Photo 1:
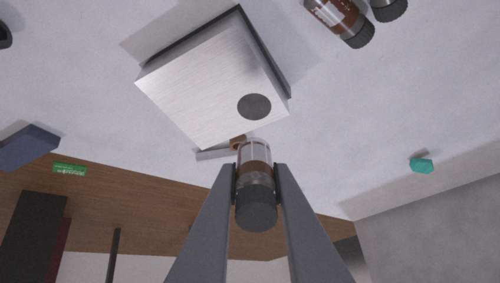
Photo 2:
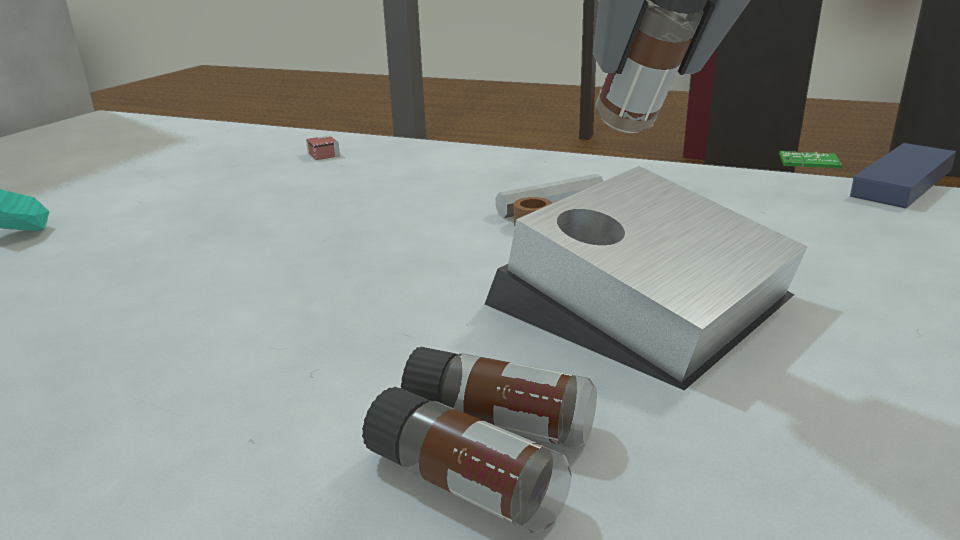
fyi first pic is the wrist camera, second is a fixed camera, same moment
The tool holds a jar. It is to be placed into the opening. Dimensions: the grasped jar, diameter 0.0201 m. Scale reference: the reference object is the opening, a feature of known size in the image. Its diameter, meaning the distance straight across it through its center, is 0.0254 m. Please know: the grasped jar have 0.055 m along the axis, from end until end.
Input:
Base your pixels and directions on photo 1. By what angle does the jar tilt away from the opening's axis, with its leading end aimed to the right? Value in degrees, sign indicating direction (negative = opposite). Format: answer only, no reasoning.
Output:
-1

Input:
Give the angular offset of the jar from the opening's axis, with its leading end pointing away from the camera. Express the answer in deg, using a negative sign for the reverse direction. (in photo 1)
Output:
14

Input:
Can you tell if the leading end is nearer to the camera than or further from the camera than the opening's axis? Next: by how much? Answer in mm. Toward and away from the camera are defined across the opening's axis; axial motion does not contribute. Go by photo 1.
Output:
1.9 mm nearer

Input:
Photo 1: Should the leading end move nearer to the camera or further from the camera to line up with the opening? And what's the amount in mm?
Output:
1.9 mm further
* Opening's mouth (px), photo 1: x=254, y=107
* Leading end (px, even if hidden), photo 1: x=253, y=149
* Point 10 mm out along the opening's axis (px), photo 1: x=254, y=116
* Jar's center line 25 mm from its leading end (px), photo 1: x=254, y=174
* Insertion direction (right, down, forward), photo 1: [0.01, -0.72, 0.70]
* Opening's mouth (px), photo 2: x=590, y=226
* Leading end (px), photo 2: x=622, y=117
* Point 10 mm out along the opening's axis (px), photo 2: x=596, y=202
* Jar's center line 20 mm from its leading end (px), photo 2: x=643, y=65
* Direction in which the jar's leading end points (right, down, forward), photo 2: [-0.18, 0.66, 0.73]
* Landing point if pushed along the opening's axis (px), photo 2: x=593, y=229
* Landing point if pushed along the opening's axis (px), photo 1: x=253, y=105
